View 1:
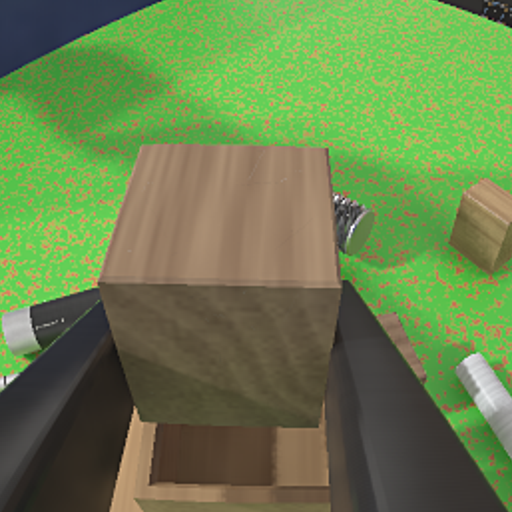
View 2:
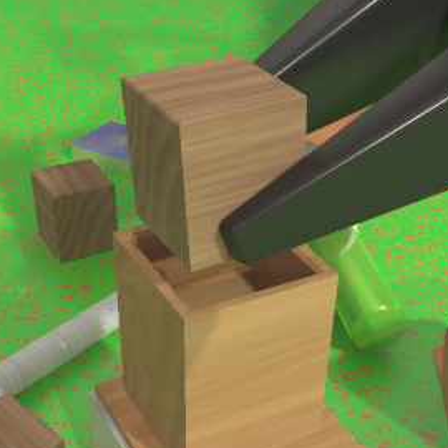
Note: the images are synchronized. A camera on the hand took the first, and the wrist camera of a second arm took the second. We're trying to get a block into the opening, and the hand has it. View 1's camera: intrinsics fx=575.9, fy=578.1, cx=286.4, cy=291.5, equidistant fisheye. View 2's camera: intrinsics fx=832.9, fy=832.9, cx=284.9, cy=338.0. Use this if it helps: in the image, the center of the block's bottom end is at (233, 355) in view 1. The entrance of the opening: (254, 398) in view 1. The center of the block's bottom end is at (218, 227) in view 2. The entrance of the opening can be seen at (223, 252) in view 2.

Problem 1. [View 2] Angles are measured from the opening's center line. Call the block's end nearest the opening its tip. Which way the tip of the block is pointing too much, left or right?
It points too much to the right.

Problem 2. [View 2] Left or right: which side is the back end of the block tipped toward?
Left

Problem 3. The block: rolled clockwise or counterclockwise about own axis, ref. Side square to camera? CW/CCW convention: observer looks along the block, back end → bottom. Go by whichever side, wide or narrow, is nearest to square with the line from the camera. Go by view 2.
Counterclockwise

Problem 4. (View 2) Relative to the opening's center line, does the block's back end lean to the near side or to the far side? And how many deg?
0.7° to the far side

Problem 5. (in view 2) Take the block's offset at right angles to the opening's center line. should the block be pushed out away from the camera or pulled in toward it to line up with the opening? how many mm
pushed out away from the camera, 4.9 mm

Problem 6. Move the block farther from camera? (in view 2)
Yes
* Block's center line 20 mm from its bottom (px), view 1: (229, 283)
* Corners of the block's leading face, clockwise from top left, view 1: (166, 294), (310, 298), (314, 426), (145, 420)
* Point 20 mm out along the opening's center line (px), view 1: (249, 342)
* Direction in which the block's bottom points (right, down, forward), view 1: [-0.04, 0.67, 0.74]
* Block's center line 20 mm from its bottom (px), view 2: (215, 154)
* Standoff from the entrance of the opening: 10.6 mm
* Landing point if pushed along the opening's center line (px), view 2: (218, 262)
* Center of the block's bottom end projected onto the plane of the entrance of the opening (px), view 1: (237, 383)

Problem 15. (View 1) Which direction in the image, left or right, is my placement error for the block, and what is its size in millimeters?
Left, 3.2 mm
